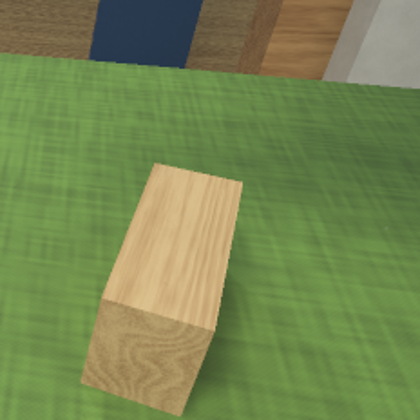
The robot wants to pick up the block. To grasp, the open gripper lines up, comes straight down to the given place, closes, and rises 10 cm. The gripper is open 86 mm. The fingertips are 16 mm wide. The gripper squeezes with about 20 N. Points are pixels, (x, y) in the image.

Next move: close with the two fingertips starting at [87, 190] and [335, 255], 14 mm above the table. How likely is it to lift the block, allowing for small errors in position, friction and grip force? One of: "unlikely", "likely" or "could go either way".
likely
